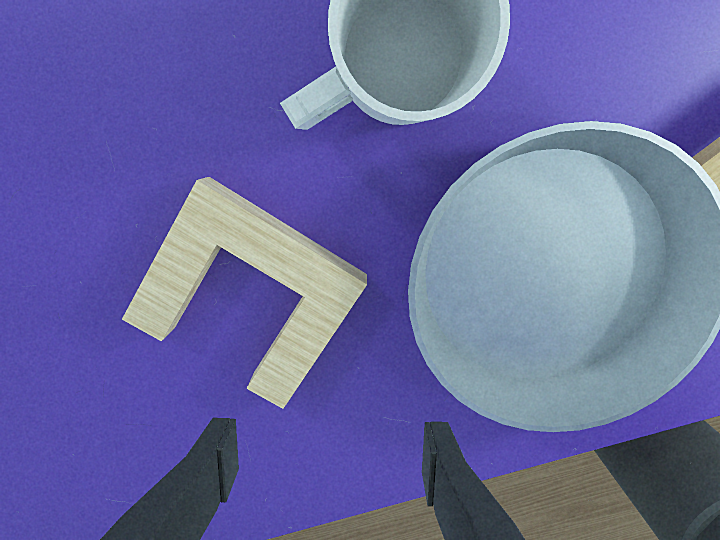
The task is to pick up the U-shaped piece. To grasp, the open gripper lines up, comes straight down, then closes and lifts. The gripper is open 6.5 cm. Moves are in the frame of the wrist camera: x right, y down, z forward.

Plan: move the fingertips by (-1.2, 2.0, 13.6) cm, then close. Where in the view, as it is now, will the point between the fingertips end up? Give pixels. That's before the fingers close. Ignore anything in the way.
(325, 397)

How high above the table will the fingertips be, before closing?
0.8 cm

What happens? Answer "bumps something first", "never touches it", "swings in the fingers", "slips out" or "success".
bumps something first

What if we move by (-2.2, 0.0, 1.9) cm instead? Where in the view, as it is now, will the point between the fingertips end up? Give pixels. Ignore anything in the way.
(276, 428)

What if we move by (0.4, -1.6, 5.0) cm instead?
(344, 369)

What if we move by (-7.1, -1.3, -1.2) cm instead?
(110, 418)

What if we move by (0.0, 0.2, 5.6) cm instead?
(337, 405)

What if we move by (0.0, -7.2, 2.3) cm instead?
(333, 244)

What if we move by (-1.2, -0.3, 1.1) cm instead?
(301, 427)

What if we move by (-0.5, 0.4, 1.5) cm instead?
(318, 442)

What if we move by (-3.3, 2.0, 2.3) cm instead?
(251, 473)
